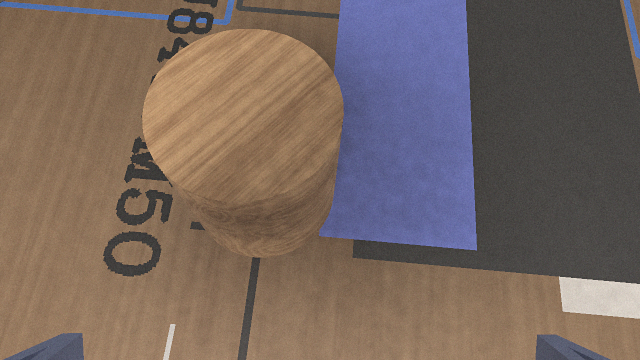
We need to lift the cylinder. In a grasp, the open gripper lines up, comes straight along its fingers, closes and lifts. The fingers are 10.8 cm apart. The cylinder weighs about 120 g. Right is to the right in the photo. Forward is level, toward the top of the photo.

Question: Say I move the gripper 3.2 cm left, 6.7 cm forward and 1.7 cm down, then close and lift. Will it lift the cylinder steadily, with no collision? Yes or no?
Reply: Yes

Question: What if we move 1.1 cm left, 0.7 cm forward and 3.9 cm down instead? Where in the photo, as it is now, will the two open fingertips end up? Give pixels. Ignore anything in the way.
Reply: [109, 333] and [445, 334]
